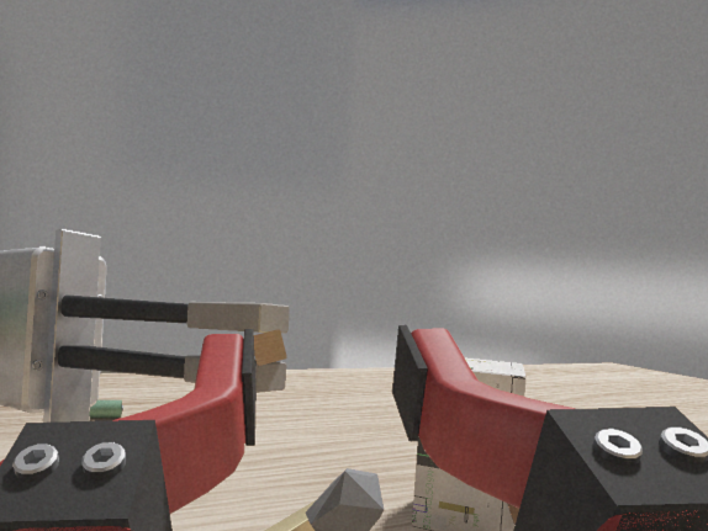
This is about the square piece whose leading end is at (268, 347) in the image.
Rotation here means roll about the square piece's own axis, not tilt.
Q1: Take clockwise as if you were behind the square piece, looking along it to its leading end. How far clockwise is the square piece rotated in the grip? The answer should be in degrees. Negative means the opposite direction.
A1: 17.1
